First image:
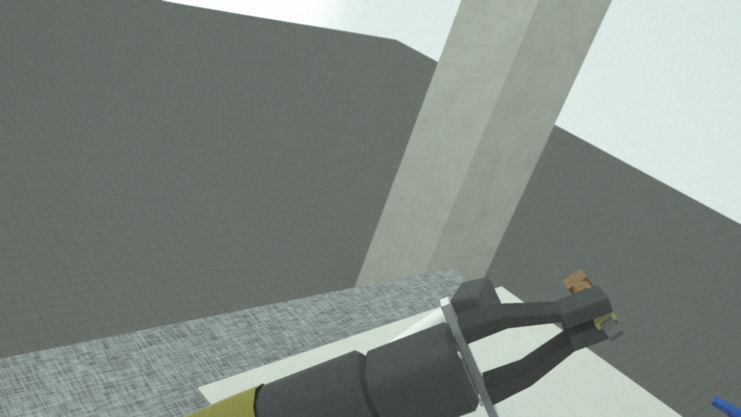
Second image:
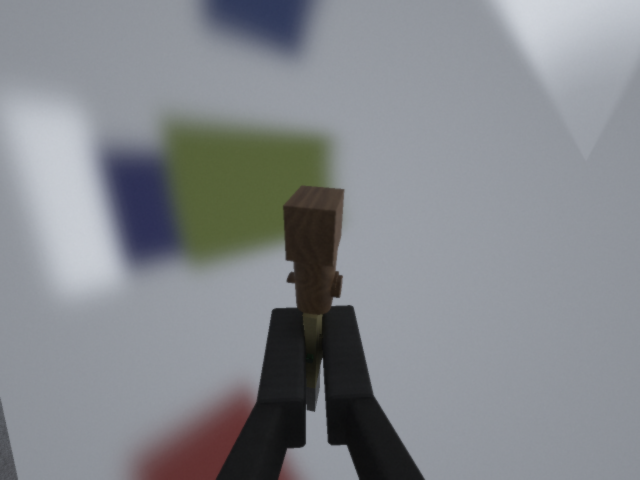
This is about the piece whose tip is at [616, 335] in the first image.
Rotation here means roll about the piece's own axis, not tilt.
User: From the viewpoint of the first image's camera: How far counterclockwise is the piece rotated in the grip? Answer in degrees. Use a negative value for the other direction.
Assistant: 14

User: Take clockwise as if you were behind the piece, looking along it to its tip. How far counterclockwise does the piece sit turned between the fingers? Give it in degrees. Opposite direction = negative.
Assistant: -14

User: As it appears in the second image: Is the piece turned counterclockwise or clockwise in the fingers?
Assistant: Clockwise

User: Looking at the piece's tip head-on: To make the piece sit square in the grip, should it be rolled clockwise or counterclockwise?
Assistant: Clockwise
